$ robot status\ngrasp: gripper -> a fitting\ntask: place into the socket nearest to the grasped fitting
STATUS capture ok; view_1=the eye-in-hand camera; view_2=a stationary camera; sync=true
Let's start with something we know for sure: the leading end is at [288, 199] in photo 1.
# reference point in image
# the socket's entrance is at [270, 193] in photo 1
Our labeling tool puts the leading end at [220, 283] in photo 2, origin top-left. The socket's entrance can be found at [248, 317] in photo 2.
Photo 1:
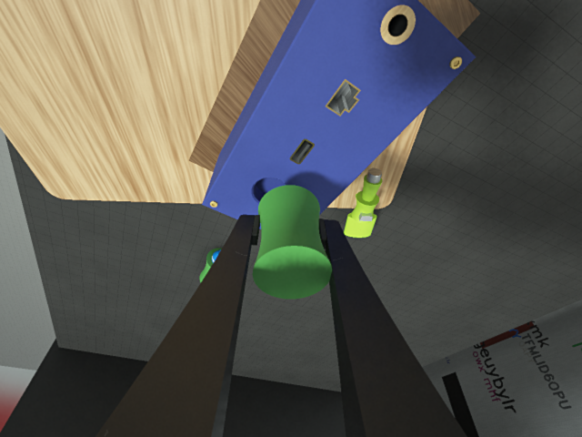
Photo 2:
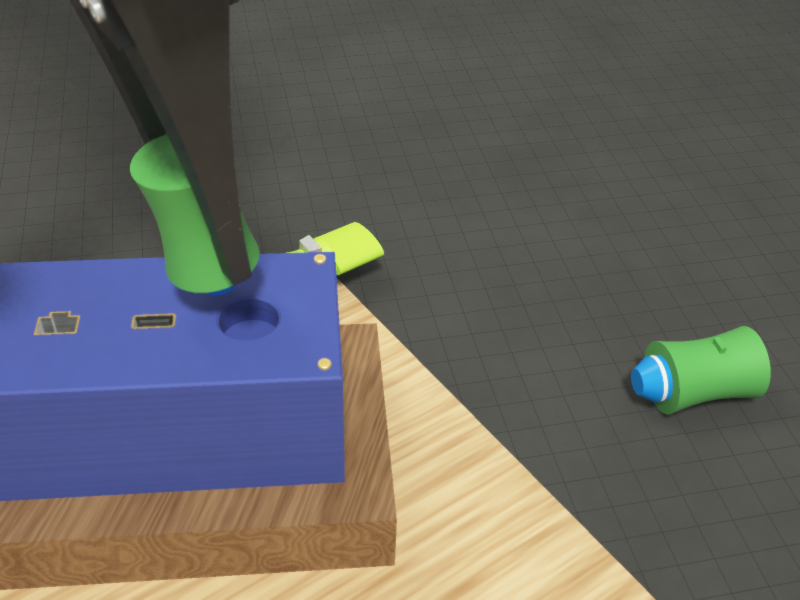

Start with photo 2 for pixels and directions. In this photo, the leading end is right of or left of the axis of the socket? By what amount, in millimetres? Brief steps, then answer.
Leading end at [220, 283], socket at [248, 317]
Gap along the axis ≈ 9.6 mm
Pushed straight in, it lands at [222, 305]
Its miss has a component of 24.2 px left
Scale that way ≈ 3.06 px/mm
Offset = 24.2 / 3.06 = 7.9 mm
So: 7.9 mm left
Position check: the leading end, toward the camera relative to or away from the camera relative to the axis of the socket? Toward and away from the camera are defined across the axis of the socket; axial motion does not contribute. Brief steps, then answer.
Photo 2: leading end at [220, 283], socket at [248, 317]
Photo 1: leading end at [288, 199], socket at [270, 193]
Let g be the gap along the axis, d the offset away from photo 2's camera, and s the offset to the right in photo 2
s ≈ -7.9 mm
In photo 2 it looks 11.9 mm out along the axis: 0.73 g + 0.69 d + 0.01 s = 11.9
In photo 1 it looks 9.4 mm across the axis (right is positive): 0.95 d - 0.32 s = 9.4
Solving: g = 9.6 mm, d = 7.2 mm
So: away
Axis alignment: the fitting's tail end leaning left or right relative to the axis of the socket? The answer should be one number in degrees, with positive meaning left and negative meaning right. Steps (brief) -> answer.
Leading end at [220, 283]
30 mm back along its center line: [198, 212]
If it were straight, that would be at [210, 210]
The difference has a component of 12.4 px left
At about 3.32 px/mm, that's 12.4 / 3.32 = 3.7 mm
Its tail end leans asin(3.7 / 30) = 7° that way, so its leading end points right
So: +7
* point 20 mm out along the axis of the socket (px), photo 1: [268, 218]
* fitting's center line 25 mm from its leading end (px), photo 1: [290, 230]
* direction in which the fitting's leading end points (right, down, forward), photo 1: [-0.04, -0.62, 0.78]
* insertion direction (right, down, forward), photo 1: [0.01, -0.71, 0.71]
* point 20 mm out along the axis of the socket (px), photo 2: [243, 271]
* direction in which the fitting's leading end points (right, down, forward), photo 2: [0.09, 0.71, 0.69]
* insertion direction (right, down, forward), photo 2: [-0.03, 0.74, 0.68]
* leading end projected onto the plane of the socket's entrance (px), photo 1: [288, 187]
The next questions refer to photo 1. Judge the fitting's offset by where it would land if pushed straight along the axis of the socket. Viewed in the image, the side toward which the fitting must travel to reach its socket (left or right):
Left
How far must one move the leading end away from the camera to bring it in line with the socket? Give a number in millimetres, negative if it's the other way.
+4.8
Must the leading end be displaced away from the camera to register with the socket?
yes
